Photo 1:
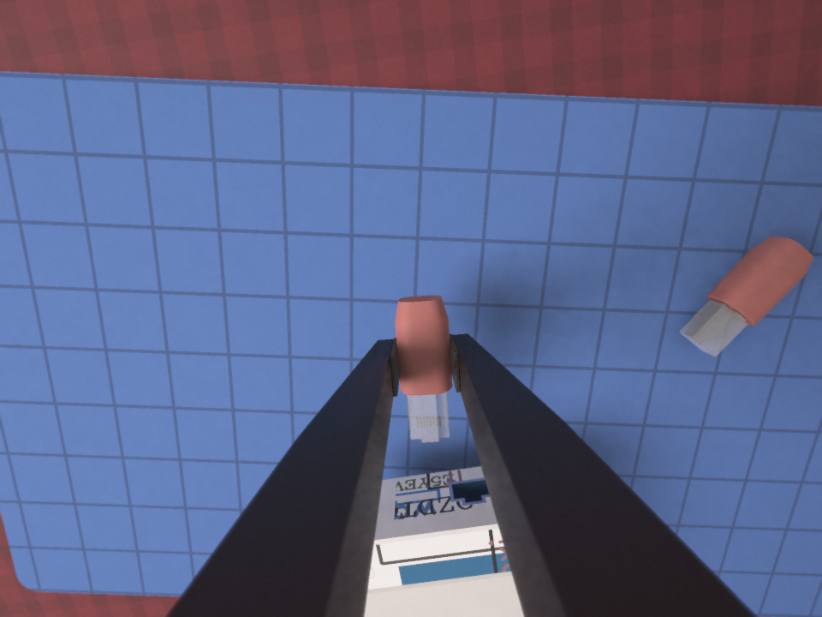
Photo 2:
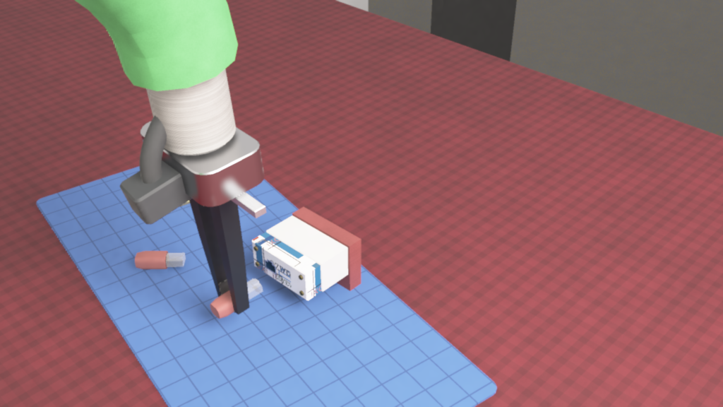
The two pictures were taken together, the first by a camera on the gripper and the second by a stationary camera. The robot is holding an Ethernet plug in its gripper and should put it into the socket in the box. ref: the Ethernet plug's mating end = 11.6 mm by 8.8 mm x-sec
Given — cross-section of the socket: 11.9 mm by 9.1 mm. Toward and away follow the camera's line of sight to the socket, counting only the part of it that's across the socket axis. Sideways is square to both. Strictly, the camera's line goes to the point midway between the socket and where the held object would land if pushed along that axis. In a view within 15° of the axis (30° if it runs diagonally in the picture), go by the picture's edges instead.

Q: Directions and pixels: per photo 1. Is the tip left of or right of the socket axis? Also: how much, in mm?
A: 10.1 mm left
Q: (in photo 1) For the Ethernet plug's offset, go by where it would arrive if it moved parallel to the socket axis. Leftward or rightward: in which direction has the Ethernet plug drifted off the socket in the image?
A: Leftward
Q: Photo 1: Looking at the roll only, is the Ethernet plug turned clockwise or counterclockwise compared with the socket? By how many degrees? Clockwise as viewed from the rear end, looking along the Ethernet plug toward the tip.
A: 0.0 deg
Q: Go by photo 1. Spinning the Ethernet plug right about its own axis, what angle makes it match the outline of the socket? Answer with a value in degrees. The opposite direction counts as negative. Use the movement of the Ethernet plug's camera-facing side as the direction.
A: 0.0
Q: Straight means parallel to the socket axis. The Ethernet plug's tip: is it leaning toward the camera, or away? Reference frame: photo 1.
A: toward
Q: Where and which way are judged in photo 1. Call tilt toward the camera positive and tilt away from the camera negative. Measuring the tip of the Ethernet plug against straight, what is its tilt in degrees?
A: +4.3°
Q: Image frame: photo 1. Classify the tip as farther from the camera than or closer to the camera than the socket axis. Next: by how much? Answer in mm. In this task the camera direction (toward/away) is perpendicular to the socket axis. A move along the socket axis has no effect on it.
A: 0.4 mm closer
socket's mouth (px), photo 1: [471, 489]
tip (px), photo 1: [429, 433]
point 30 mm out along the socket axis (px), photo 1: [458, 404]
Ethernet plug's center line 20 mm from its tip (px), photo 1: [425, 370]
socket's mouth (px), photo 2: [270, 266]
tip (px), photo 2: [258, 284]
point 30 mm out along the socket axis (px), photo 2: [242, 284]
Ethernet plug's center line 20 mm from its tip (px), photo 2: [237, 297]
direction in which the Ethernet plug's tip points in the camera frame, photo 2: [0.74, -0.44, 0.50]
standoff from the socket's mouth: 22.0 mm
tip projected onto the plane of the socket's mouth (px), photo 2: [278, 271]
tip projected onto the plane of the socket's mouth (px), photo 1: [440, 494]
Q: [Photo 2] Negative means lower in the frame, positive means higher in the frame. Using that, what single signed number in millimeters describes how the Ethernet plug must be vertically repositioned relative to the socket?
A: +7.0 mm
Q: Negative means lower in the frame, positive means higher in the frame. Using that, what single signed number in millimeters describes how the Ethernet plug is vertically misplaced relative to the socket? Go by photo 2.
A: -7.0 mm
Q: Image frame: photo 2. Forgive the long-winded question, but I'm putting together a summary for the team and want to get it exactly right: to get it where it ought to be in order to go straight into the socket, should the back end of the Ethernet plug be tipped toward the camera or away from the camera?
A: Toward
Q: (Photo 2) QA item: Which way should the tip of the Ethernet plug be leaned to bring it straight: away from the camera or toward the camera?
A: The tip should be leaned 6.5° away from the camera.
